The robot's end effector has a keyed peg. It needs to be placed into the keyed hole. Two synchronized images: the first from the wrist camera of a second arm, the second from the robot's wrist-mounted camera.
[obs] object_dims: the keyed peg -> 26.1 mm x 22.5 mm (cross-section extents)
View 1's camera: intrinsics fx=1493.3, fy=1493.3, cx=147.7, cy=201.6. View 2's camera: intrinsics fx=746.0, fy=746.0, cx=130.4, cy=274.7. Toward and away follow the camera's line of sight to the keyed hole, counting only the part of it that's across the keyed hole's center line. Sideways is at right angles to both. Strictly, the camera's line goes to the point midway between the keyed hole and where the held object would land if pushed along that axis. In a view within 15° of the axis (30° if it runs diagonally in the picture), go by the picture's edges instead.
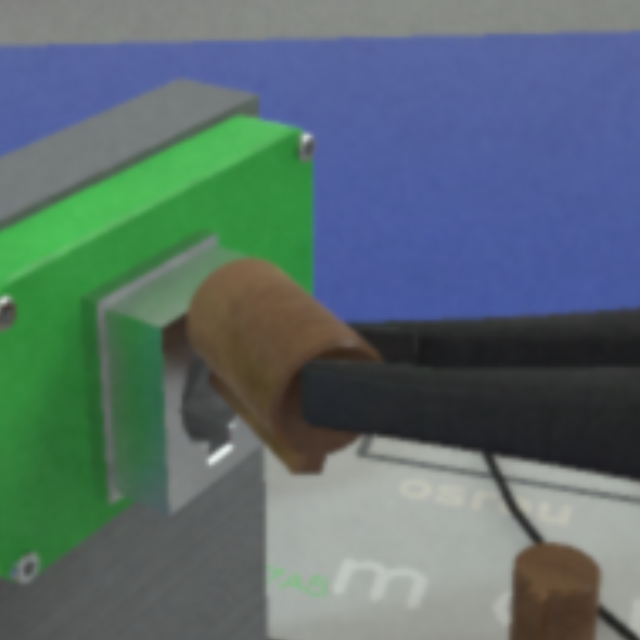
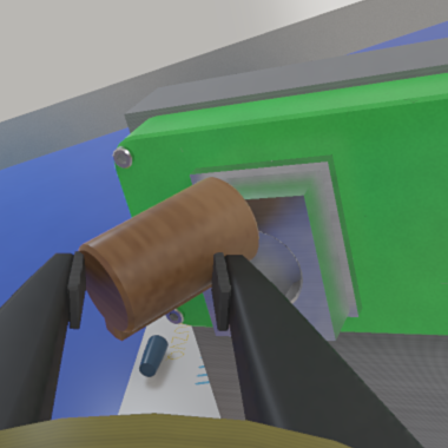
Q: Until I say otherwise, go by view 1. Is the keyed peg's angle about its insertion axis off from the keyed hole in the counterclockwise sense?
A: No.
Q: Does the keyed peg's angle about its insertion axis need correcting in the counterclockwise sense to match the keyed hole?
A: Yes.
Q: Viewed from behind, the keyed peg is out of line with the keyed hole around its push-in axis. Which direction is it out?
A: Clockwise
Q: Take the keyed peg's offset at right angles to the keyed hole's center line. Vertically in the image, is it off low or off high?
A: High
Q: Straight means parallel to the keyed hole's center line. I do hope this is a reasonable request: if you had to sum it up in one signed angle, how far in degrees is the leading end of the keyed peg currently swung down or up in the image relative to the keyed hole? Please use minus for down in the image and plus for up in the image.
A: +16°
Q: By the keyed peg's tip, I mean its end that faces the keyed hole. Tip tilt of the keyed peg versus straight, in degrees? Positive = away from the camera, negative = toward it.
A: +24°
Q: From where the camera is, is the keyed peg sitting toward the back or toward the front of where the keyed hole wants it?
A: front
